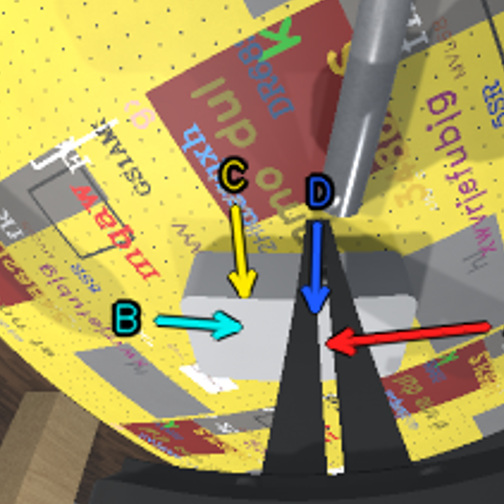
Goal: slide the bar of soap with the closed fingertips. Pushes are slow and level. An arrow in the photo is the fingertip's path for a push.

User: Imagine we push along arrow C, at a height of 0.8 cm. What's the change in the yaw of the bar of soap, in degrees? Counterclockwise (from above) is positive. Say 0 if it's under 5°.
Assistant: 16
